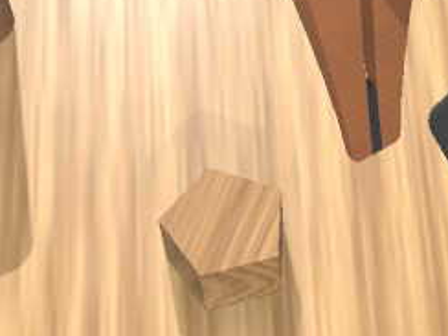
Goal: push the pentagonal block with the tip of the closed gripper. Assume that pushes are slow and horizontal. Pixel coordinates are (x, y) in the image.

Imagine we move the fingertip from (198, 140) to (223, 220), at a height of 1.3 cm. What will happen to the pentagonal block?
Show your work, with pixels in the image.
In the image, it goes mostly down.
The center of mass is at (227, 240).
The push's line passes through the center of mass.
Pushing down, through the center of mass, slides it with almost no turn.
Answer: It slides along with almost no turn.
